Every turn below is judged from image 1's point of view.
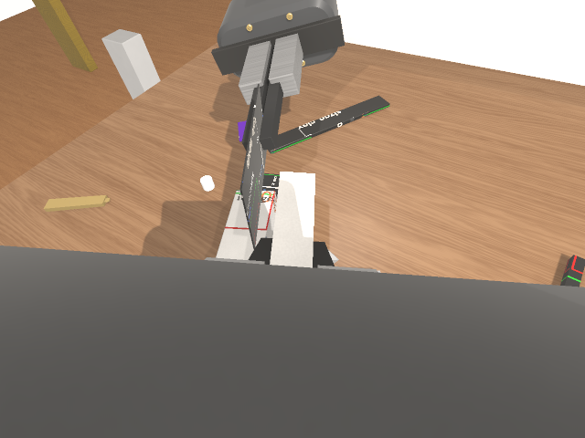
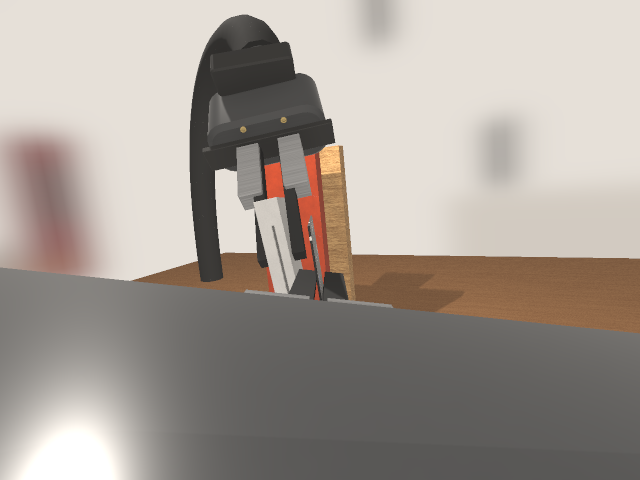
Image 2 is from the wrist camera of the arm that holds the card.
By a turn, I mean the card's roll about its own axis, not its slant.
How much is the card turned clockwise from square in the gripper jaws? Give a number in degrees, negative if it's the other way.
15
